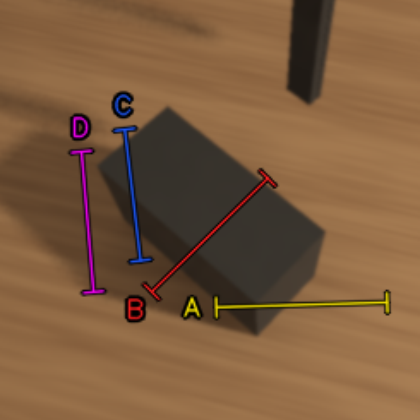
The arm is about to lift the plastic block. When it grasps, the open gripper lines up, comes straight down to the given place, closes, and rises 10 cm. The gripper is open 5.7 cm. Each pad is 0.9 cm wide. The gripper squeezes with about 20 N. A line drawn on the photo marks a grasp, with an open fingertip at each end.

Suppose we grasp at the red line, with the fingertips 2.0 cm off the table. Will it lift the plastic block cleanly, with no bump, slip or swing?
Yes.
